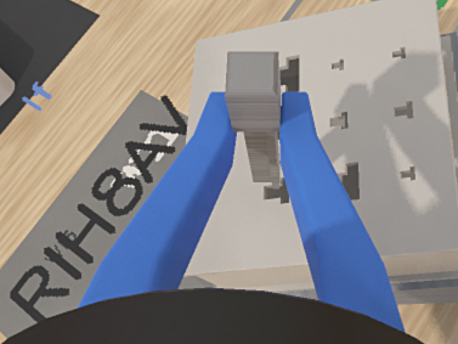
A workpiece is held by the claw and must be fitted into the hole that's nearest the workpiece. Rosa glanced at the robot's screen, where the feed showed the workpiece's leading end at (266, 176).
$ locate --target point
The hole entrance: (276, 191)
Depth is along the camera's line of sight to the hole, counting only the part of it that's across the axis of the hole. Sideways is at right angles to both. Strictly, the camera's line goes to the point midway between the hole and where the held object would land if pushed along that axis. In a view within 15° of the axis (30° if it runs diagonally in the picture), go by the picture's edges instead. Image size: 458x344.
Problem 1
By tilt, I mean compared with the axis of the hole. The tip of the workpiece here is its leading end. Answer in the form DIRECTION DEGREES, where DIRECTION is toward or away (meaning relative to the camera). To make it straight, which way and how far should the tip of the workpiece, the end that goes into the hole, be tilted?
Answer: toward 16.7
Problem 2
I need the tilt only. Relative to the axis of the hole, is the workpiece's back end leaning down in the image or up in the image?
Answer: Up
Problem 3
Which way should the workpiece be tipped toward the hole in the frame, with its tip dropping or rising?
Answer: rising
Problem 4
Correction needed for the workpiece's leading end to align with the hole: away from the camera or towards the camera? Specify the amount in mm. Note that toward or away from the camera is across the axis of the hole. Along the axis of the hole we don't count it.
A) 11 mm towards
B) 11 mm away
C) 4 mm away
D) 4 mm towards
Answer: C
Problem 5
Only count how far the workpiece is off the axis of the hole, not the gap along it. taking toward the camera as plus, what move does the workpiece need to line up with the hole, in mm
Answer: -4 mm
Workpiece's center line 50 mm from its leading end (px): (256, 103)
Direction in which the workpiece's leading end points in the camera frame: [0.00, 0.45, 0.89]
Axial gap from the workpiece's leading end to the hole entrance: 16 mm
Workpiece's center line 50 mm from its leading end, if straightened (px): (183, 103)
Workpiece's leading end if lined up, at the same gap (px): (256, 173)
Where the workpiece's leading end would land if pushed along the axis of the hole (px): (286, 194)
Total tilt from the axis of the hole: 21.0°
